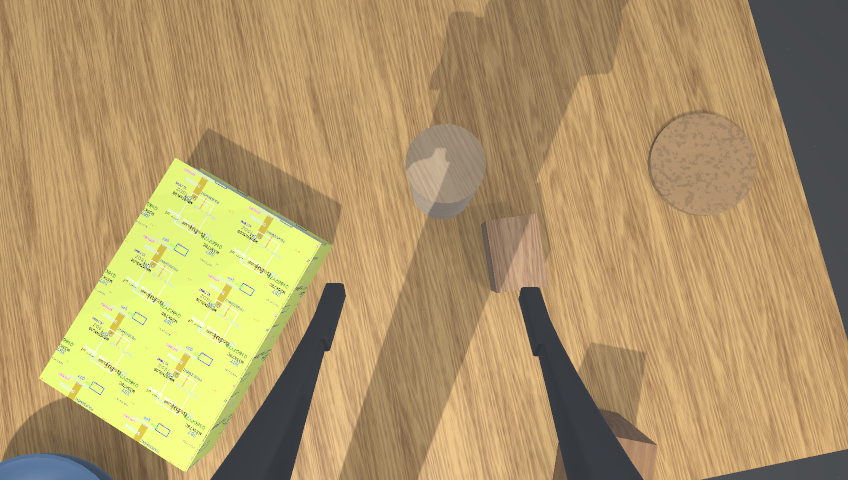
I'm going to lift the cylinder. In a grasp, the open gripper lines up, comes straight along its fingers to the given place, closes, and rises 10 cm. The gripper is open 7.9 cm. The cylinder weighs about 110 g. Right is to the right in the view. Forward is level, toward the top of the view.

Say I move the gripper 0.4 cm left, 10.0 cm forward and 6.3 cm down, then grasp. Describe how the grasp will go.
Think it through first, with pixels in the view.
Open fingertips: (365, 128) and (486, 129)
Their height above the table: 8.1 cm
Way in: clear.
The fingers overlap it by 0.8 cm from their tips.
They meet a corner or a slope.
That's too steep for friction to hold.
Answer: It slips out as the fingers close.

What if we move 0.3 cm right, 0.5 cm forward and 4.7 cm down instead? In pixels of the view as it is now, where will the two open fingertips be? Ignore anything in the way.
(371, 275) and (504, 277)

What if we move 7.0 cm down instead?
(372, 280) and (492, 283)

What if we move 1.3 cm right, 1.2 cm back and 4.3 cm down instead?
(385, 303) and (523, 306)

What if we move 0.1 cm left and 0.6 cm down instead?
(345, 288) and (513, 292)
